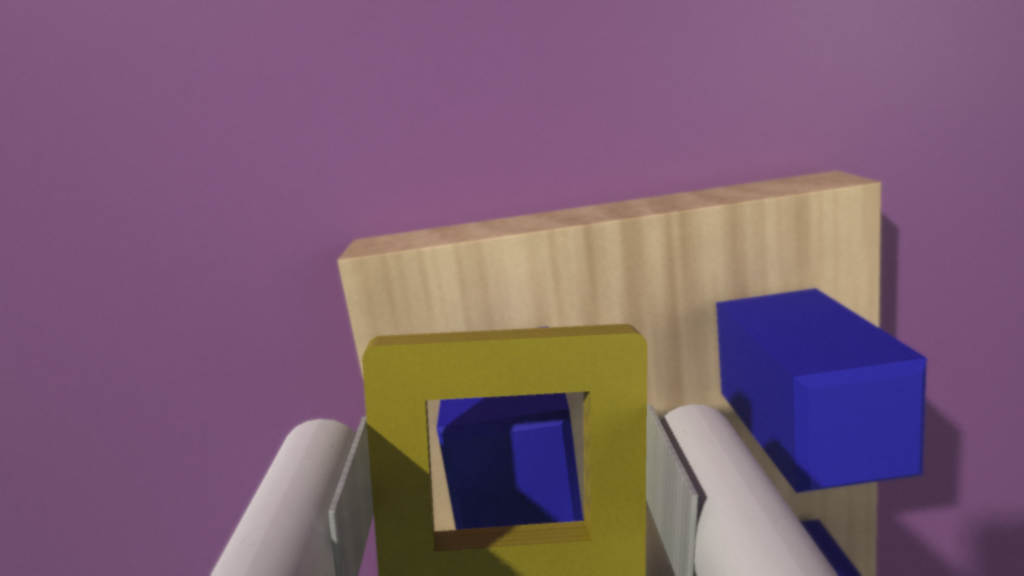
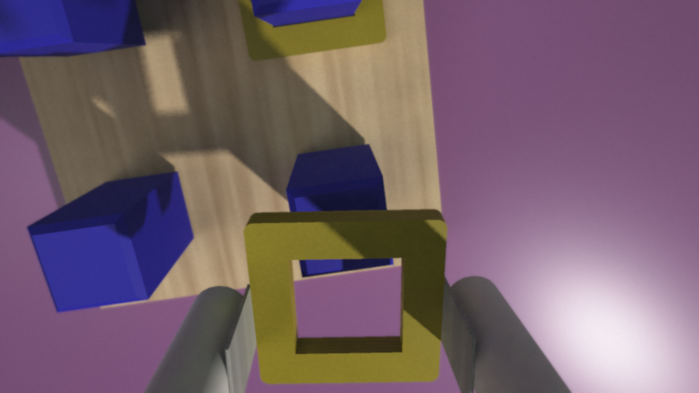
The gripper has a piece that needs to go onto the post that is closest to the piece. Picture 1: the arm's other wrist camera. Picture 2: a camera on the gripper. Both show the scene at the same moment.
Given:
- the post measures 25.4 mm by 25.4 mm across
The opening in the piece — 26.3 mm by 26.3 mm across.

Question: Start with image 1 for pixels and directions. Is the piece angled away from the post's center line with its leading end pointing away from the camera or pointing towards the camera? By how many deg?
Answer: away, 5°

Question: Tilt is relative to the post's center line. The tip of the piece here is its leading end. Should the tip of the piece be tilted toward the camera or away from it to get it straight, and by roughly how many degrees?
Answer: Toward the camera, 5°

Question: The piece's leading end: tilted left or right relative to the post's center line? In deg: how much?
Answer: left, 3°

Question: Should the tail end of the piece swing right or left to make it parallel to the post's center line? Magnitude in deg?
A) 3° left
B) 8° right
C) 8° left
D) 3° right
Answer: A

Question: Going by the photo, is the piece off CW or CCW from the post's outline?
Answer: It's off 6° CW.

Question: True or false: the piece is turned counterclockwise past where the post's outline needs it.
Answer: False

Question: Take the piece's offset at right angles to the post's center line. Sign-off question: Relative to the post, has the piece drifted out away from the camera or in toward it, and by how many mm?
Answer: In toward the camera, 12 mm

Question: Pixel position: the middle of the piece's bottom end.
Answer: (507, 455)

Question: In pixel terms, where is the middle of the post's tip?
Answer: (512, 482)

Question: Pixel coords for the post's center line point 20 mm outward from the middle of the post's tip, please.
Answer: (517, 549)

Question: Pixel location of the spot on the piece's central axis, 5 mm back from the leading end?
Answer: (510, 469)

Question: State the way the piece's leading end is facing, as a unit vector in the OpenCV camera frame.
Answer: [-0.08, -0.20, 0.98]

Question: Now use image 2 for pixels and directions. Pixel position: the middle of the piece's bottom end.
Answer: (347, 293)

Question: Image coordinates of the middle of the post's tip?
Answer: (341, 230)

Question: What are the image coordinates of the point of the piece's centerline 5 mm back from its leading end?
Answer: (347, 304)

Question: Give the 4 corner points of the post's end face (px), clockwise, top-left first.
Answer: (294, 198), (376, 186), (386, 262), (307, 273)

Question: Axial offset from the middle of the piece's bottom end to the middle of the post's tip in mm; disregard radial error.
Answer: 11 mm

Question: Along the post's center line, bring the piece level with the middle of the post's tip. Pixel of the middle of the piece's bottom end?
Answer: (346, 273)

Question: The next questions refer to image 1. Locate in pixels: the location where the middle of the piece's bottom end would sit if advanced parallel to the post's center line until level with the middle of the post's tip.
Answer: (505, 424)

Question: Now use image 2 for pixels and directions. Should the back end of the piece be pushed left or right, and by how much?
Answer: Right, 3°

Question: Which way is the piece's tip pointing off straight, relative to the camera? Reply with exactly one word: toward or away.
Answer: toward

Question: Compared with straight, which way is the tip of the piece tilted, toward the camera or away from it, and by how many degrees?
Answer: Toward the camera, 5°
